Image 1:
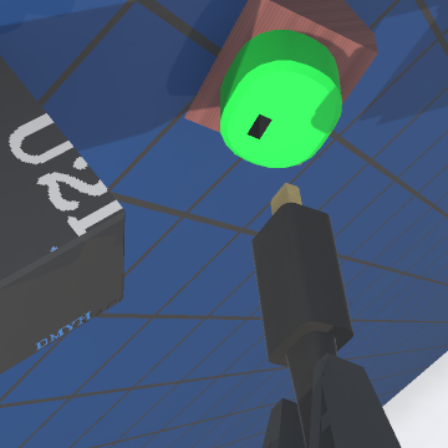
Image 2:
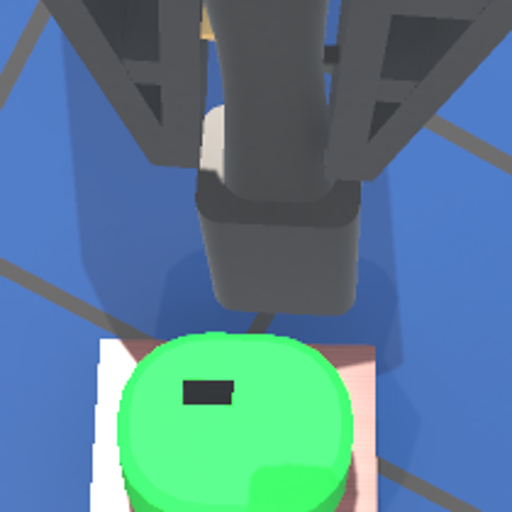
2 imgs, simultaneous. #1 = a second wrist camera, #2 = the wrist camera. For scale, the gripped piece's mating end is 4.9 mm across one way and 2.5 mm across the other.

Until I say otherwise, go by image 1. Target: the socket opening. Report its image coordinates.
(259, 127)

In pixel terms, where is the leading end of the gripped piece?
(284, 192)

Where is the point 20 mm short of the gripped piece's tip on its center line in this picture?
(300, 291)

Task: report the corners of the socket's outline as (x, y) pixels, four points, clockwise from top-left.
(259, 113), (272, 119), (259, 139), (246, 134)

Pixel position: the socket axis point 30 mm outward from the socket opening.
(264, 242)

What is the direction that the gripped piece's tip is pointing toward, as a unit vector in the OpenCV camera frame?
[-0.15, -0.85, 0.50]

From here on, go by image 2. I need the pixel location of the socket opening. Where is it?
(207, 392)

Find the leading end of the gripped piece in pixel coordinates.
(289, 290)

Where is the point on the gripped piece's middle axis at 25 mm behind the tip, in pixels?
(281, 190)

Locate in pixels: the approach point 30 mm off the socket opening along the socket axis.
(203, 265)

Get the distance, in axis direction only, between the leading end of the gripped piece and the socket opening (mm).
25

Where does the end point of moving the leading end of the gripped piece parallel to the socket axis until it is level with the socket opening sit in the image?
(281, 394)

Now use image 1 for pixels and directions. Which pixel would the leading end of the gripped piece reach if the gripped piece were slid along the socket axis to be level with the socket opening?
(278, 96)

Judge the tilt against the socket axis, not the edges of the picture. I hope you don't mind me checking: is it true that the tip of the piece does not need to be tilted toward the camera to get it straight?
Yes

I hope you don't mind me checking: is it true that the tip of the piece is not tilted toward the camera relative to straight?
No

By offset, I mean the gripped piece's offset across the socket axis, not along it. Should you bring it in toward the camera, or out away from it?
Out away from it

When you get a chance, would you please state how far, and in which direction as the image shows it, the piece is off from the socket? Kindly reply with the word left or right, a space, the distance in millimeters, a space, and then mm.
right 4 mm

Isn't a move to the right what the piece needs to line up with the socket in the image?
No

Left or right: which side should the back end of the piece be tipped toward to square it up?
Left

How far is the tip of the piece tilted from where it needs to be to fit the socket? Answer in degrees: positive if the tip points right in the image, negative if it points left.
-5°

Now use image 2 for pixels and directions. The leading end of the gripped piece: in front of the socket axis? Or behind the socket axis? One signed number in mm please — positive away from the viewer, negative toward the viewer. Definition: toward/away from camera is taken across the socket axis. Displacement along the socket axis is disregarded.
0

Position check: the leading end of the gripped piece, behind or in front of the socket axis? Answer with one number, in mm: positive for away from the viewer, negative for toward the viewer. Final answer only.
0
